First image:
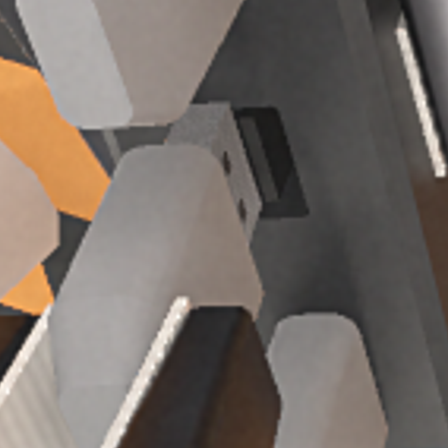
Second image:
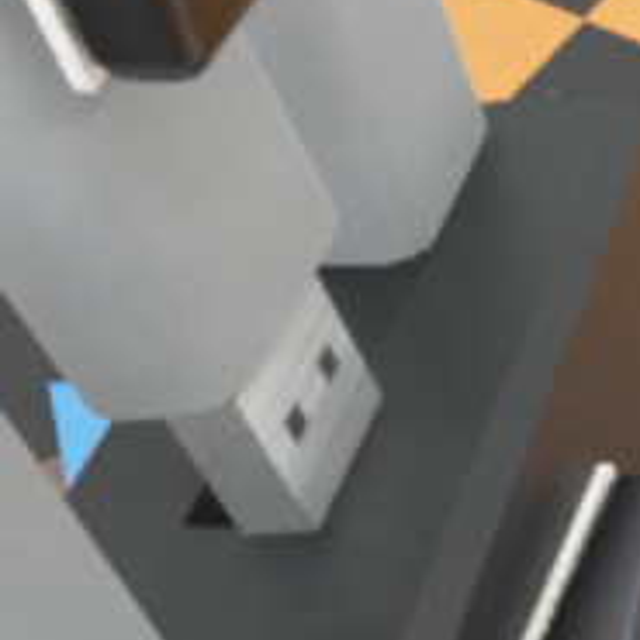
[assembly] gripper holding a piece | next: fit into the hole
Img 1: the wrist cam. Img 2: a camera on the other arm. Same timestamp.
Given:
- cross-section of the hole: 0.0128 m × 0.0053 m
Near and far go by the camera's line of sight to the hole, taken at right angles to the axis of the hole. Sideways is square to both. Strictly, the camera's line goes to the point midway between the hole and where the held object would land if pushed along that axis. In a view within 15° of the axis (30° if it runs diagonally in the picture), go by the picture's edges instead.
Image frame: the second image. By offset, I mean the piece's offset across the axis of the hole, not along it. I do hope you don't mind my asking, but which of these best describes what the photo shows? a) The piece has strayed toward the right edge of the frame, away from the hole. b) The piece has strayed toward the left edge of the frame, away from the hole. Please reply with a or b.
a
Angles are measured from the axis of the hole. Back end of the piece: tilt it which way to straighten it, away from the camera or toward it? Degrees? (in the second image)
Toward the camera, 2°
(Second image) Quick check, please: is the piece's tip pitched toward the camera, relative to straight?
Yes
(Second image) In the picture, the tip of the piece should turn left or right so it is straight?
left
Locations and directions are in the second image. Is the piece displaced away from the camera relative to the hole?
No
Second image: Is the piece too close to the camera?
Yes.
